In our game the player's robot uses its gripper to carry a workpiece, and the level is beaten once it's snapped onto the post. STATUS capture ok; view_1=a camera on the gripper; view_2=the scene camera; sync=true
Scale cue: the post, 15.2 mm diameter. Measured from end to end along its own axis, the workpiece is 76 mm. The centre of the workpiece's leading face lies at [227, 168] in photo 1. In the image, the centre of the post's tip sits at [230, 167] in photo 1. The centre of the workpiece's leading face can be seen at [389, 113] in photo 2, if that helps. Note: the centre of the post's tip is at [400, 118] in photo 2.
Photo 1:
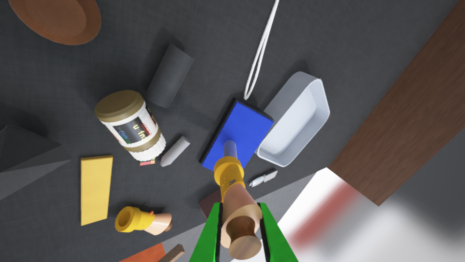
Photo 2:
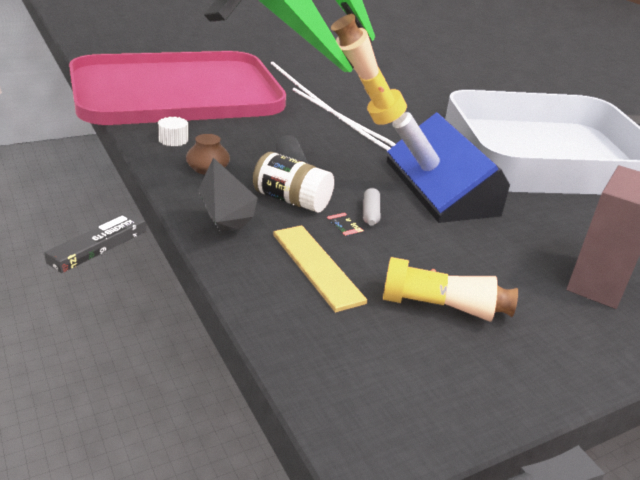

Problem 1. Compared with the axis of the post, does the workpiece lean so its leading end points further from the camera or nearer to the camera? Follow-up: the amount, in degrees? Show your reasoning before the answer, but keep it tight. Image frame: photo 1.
Leading end at [227, 168]
50 mm back along its center line: [236, 209]
If it were straight, that would be at [227, 210]
The difference has a component of 0.0 px nearer to the camera
At about 1.19 px/mm, that's 0.0 / 1.19 = 0.0 mm
Its rear end leans asin(0.0 / 50) = 0° that way
=> 0°

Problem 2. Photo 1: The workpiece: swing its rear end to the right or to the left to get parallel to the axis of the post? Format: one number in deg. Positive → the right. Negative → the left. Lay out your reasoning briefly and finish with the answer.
Leading end at [227, 168]
50 mm back along its center line: [236, 209]
If it were straight, that would be at [227, 210]
The difference has a component of 9.1 px to the right
At about 1.52 px/mm, that's 9.1 / 1.52 = 6.0 mm
Its rear end leans asin(6.0 / 50) = 7° that way, so its leading end points to the left
=> -7

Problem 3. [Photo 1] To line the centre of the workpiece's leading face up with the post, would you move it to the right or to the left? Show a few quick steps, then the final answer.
Leading end at [227, 168], post at [230, 167]
Gap along the axis ≈ 7.7 mm
Pushed straight on, it lands at [227, 164]
Its miss has a component of 2.6 px to the left
Scale that way ≈ 1.03 px/mm
Offset = 2.6 / 1.03 = 2.5 mm
=> right

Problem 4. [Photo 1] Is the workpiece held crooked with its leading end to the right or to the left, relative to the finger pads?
left

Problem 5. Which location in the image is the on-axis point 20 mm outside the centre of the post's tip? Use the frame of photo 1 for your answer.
[230, 179]

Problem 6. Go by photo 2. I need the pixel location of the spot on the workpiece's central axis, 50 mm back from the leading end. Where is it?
[359, 55]

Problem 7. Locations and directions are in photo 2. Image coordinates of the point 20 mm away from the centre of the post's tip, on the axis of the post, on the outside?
[387, 98]

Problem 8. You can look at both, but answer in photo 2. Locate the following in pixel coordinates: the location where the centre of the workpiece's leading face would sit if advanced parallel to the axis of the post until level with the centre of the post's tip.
[394, 120]

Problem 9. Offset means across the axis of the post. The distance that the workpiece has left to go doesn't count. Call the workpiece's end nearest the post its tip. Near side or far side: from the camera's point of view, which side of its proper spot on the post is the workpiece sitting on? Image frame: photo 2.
Far side

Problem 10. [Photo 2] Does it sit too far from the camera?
Yes.
